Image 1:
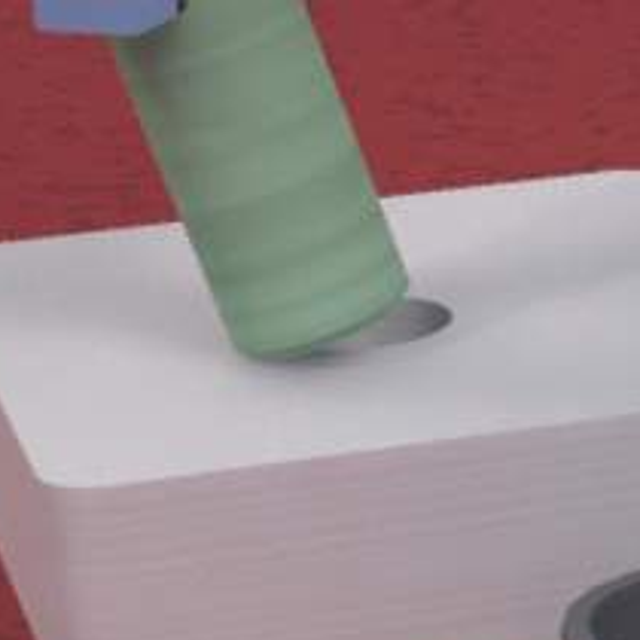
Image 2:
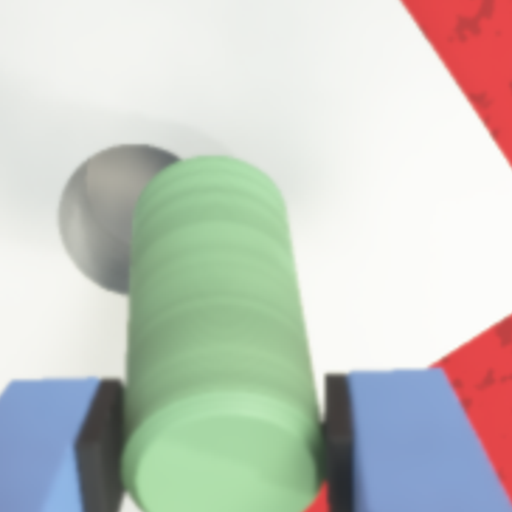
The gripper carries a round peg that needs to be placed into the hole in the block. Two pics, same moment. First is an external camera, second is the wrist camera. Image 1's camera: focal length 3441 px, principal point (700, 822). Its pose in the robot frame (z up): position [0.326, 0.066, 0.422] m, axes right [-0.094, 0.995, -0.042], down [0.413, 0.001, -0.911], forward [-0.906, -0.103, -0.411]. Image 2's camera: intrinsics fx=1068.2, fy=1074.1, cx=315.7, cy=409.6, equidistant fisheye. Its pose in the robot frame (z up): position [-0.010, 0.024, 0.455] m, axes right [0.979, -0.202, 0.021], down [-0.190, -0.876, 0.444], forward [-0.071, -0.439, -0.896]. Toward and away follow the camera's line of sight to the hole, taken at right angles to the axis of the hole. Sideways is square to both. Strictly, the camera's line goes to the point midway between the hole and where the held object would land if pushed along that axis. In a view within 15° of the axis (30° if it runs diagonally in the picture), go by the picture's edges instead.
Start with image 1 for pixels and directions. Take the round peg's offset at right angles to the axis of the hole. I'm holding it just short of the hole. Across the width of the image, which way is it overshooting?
To the left.
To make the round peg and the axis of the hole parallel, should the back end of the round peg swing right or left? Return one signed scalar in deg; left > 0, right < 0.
-16
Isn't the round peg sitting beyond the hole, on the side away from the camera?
No
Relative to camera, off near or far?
Near
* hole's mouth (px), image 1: (355, 322)
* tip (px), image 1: (326, 326)
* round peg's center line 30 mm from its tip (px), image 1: (221, 62)
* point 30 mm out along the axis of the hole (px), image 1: (332, 50)
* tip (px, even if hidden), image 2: (210, 217)
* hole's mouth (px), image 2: (135, 221)
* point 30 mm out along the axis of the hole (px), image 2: (98, 299)
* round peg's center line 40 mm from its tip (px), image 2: (222, 423)
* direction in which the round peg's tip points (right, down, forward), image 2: [-0.11, -0.66, 0.74]
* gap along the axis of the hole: 2.6 mm
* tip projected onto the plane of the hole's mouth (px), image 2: (211, 212)
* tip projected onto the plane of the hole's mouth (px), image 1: (328, 349)
